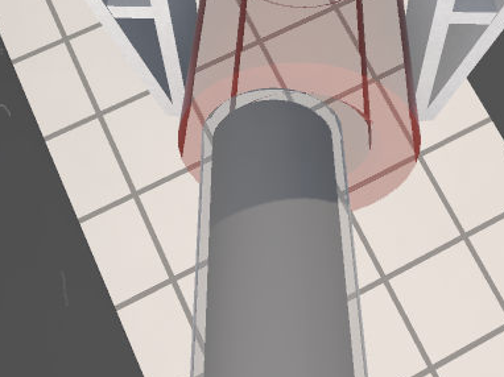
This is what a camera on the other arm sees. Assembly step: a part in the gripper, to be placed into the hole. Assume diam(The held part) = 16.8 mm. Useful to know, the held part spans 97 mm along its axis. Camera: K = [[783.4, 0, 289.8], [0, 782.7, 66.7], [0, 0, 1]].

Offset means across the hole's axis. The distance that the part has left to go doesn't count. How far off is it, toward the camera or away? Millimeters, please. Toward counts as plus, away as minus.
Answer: +5 mm
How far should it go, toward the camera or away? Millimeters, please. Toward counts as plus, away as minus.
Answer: -5 mm
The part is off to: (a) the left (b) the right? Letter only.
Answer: a
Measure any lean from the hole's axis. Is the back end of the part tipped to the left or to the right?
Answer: right
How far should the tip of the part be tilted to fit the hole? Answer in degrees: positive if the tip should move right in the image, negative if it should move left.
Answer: +3°
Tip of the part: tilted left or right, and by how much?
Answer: Left by 3°
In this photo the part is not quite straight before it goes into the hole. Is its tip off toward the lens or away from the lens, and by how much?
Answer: Toward the lens, 2°
